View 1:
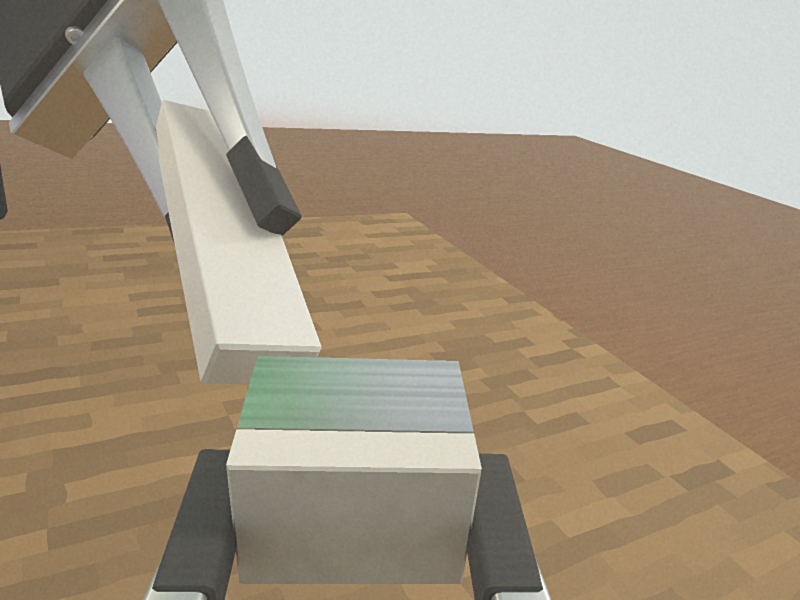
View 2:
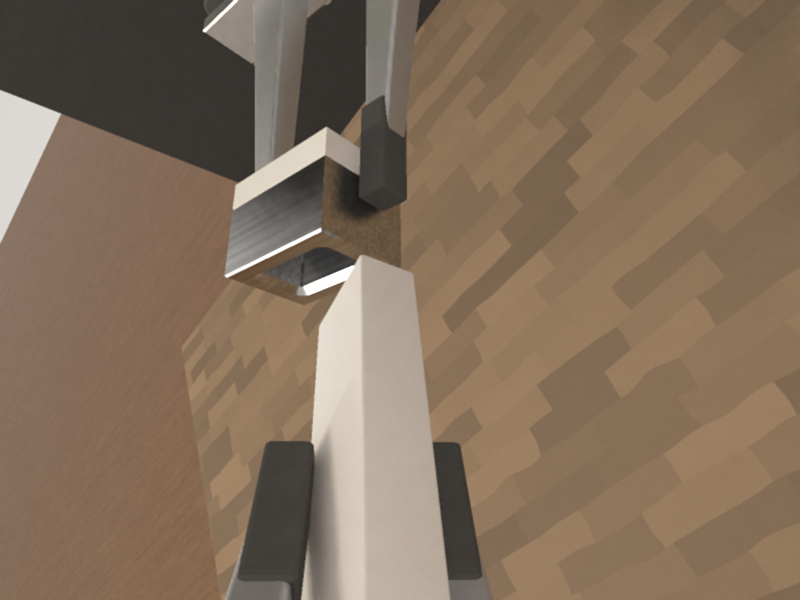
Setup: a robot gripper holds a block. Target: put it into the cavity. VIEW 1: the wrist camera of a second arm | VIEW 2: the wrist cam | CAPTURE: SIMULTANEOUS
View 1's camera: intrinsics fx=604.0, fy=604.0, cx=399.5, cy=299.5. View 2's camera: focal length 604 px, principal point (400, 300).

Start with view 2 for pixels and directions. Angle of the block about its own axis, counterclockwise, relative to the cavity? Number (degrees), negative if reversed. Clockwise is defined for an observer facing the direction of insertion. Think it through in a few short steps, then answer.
Across its tip, its midline runs from (341, 291) to (387, 307)
Matched to the cavity, that would run from (346, 285) to (382, 312)
So it's rolled about 20° counterclockwise
Answer: 20
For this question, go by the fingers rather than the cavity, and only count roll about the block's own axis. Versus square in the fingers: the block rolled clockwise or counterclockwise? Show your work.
Across its tip, its midline runs from (341, 291) to (387, 307)
Square in the fingers, that would run from (339, 299) to (389, 299)
So it's rolled about 24° clockwise
Answer: clockwise
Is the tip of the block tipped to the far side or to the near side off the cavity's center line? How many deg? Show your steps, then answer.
If it were straight, the block would be seen about 67° from end-on
It's seen about 41° from end-on
Its tail end leans 67 - 41 = 26° to the near side, so its tip points to the far side
Answer: 26° to the far side
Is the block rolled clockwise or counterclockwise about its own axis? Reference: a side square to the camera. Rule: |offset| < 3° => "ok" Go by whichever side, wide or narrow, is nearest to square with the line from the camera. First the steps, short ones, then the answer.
Across its tip, its midline runs from (341, 291) to (387, 307)
Square to the camera, that would run from (339, 299) to (389, 298)
So it's rolled about 26° clockwise
Answer: clockwise
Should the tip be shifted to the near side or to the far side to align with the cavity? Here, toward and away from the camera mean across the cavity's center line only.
far side
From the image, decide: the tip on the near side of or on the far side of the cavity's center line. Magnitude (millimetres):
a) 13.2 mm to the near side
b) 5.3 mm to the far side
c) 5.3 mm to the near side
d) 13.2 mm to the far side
a
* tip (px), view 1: (263, 367)
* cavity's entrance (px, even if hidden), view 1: (357, 412)
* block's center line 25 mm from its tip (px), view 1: (237, 273)
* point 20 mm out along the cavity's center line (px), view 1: (359, 345)
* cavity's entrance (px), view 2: (311, 273)
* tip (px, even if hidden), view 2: (364, 299)
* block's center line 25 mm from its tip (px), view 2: (366, 402)
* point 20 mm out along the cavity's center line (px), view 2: (305, 363)
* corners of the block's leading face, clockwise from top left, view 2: (362, 255), (409, 272), (366, 338), (322, 324)
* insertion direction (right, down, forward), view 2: [0.00, -0.92, 0.39]
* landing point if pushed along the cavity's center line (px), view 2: (366, 247)
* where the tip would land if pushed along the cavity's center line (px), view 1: (253, 407)
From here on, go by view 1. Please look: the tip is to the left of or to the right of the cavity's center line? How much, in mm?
17.1 mm left
